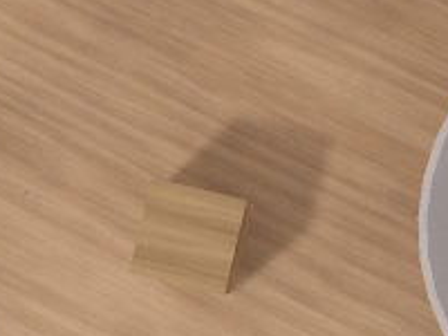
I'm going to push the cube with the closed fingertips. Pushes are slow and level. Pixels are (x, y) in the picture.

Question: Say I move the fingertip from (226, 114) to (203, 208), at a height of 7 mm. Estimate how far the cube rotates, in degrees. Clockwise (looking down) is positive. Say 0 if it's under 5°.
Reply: 0
